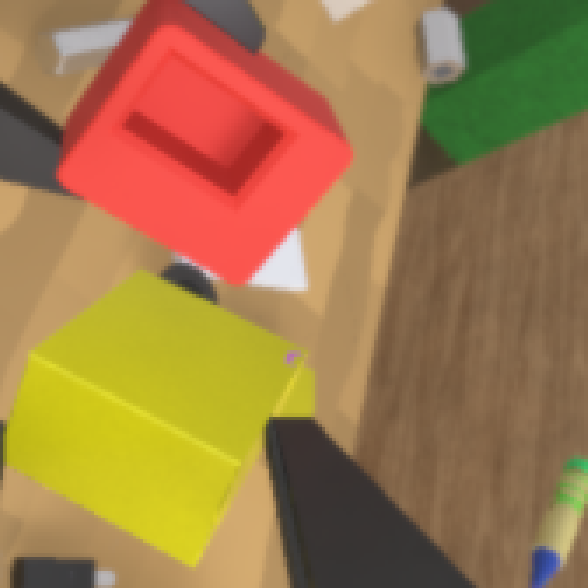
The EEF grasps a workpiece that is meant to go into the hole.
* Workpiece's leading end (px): (205, 352)
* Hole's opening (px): (205, 133)
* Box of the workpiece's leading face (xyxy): [110, 267, 309, 437]
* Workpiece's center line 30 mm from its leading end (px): (124, 446)
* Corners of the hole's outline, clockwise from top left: (172, 59), (287, 136), (235, 201), (121, 130)
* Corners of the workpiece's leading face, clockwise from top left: (141, 267), (309, 349), (268, 437), (110, 355)
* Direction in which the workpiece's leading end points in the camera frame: [0.33, -0.29, 0.90]
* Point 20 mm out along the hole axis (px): (212, 174)
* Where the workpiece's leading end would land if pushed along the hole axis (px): (182, 152)
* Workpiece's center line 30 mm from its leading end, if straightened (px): (223, 503)
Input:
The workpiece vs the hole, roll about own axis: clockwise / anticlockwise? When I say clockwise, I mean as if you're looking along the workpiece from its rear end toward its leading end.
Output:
Anticlockwise
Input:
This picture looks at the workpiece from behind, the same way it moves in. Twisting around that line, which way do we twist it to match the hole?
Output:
Clockwise.
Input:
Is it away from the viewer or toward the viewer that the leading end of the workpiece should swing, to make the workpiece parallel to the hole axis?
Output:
Toward
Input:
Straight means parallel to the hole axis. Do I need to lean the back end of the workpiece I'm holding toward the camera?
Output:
No.
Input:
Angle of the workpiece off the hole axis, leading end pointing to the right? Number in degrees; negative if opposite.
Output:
21
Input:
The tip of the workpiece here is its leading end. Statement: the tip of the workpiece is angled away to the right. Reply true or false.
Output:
true
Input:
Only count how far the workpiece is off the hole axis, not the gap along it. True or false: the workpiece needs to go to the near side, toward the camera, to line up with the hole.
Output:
True
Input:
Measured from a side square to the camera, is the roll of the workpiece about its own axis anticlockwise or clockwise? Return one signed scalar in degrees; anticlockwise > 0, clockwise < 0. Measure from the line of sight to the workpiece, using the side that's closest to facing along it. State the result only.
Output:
16
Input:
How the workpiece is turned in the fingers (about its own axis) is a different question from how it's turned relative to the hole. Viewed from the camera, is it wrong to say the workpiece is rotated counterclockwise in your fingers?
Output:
Yes
